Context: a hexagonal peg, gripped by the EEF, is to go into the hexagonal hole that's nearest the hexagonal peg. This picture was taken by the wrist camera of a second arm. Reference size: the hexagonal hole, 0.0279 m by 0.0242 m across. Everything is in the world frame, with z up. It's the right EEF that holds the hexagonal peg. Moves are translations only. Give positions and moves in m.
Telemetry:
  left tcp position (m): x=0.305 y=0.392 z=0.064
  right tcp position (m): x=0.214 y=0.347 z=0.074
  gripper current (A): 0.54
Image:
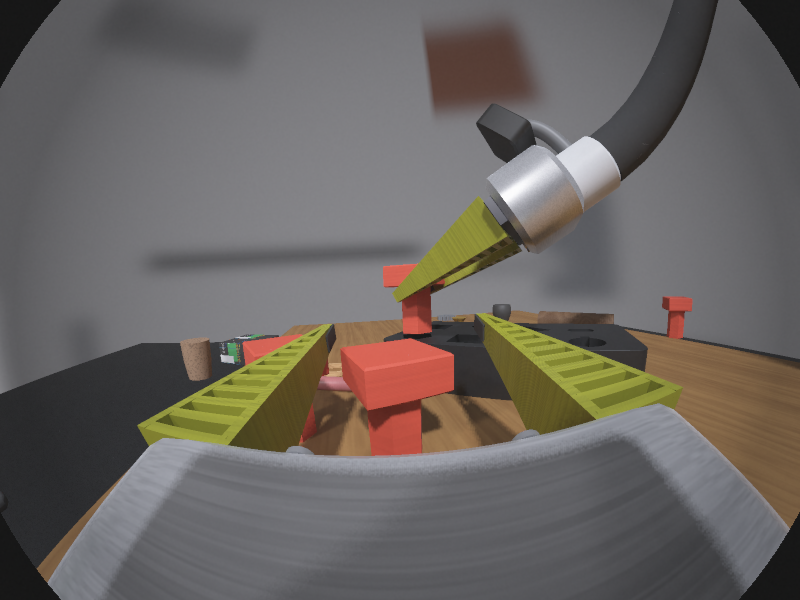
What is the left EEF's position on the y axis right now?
0.392
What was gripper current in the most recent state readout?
0.54 A
